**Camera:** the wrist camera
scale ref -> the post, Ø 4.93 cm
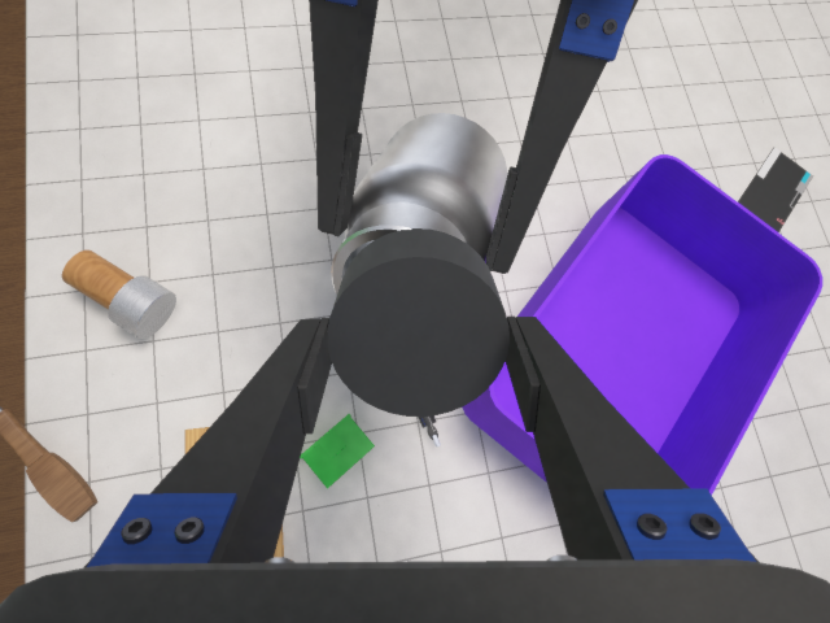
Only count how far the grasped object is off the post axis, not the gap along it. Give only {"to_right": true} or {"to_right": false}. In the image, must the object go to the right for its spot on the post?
{"to_right": false}
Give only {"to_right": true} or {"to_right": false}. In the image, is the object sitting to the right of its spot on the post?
{"to_right": true}
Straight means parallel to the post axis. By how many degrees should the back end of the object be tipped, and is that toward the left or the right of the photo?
7.8°, toward the left.
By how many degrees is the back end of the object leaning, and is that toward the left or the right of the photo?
7.8°, toward the right.
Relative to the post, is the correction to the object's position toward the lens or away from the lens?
Away from the lens
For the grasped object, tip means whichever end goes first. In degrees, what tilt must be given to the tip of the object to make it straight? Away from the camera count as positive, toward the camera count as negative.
-15.6°
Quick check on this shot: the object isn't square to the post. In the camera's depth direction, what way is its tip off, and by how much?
Away from the camera, 15.6°
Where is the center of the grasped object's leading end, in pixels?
(417, 304)
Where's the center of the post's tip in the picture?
(396, 288)
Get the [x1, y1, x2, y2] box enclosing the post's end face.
[332, 229, 463, 339]
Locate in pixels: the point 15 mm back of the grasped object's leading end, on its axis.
(418, 325)
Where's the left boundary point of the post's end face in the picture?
(334, 264)
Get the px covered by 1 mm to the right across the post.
2.8
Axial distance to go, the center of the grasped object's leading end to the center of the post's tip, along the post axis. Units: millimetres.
8.0 mm
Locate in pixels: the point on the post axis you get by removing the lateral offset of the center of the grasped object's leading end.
(391, 302)
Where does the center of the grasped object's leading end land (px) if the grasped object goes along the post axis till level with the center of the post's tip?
(422, 290)
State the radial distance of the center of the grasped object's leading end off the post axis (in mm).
9.4
